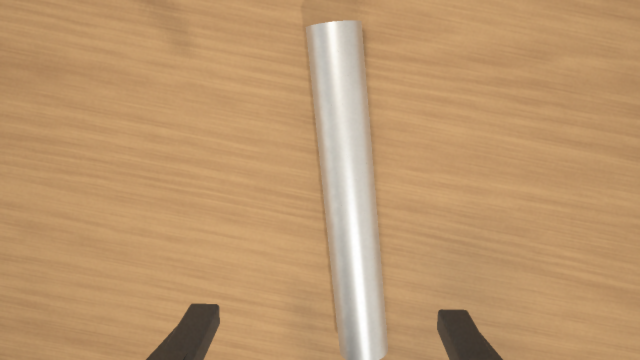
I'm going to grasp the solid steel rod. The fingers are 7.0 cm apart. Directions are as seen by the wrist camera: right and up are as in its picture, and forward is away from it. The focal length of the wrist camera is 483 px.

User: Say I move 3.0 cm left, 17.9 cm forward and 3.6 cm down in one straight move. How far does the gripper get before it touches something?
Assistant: About 13.6 cm

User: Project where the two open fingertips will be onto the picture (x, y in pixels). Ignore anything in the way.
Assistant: (229, 294) and (330, 296)
